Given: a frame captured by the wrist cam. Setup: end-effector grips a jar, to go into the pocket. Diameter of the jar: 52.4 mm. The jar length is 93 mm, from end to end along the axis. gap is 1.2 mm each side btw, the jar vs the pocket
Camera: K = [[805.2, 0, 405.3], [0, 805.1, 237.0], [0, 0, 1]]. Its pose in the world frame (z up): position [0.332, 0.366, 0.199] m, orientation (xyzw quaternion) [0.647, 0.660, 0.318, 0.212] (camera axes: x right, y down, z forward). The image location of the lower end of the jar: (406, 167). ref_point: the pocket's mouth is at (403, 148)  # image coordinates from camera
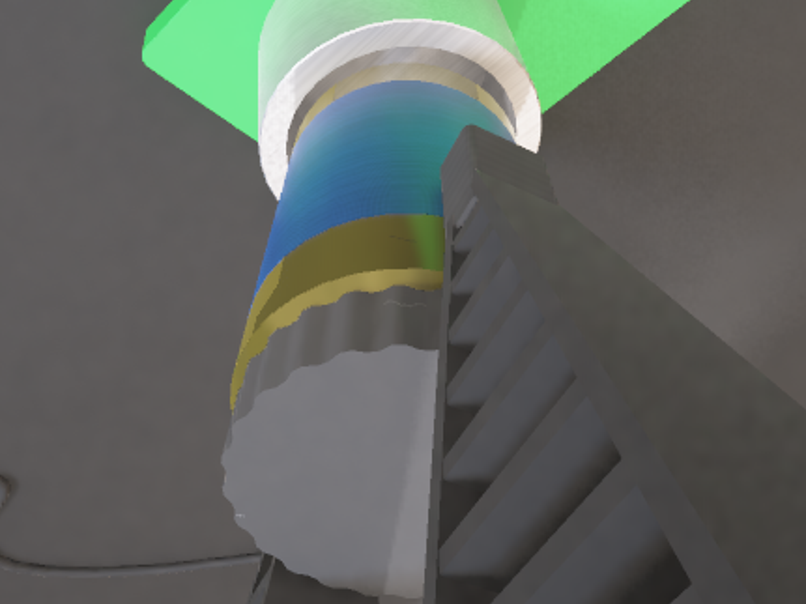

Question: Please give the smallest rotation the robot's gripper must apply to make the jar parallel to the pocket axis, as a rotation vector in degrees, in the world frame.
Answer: [-8, 11, 0]
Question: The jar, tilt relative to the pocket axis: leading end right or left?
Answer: right
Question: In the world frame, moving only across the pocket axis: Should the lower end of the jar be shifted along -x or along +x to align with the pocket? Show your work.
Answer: Move right ≈ 0.2 mm, along [-0.23, 0.97, 0.00]
Move farther from the camera ≈ -0.9 mm, along [0.97, 0.23, 0.00]
x: 0.2 × -0.23 + -0.9 × 0.97 = -0.9 mm
Final answer: -x
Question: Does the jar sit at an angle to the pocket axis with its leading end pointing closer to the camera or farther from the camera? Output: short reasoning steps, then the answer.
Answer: Leading end at (406, 167)
50 mm back along its center line: (406, 296)
If it were straight, that would be at (441, 335)
The difference has a component of 38.9 px closer to the camera
At about 3.46 px/mm, that's 38.9 / 3.46 = 11.2 mm
Its tail end leans asin(11.2 / 50) = 13° that way, so its leading end points farther from the camera
Final answer: farther
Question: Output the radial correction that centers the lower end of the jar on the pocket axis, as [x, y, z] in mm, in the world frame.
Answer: [-0.9, 0.0, 0.0]
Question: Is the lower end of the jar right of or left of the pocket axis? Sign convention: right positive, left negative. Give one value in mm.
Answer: -0.2
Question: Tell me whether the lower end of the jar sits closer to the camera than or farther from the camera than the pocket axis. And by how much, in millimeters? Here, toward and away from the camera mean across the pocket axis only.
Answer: farther, 0.9 mm
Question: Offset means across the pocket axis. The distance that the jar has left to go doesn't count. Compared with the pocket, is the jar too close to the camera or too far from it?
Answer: Too far
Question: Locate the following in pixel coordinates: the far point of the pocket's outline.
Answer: (420, 229)
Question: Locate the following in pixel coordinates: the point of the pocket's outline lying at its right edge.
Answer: (516, 124)
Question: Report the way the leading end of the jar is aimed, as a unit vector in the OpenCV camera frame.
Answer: [0.00, -0.54, 0.84]
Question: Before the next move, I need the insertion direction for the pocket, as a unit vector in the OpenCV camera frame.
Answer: [-0.13, -0.69, 0.71]
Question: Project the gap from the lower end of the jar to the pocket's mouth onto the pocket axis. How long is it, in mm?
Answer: 6.1 mm
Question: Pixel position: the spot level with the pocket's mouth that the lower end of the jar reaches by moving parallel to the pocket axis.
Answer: (402, 151)
